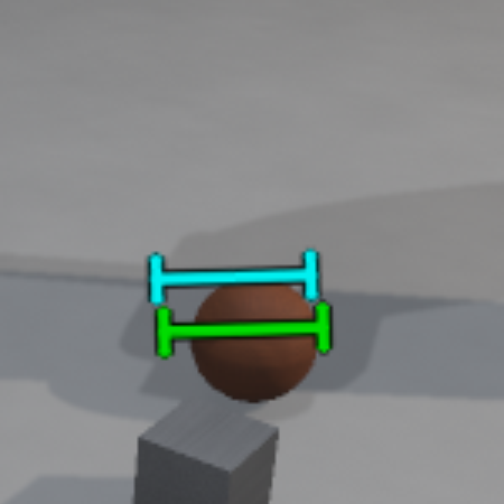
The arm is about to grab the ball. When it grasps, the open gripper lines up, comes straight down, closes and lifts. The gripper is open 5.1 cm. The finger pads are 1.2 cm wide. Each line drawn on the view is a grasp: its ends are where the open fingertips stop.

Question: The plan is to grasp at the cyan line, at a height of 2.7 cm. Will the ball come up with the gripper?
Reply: No
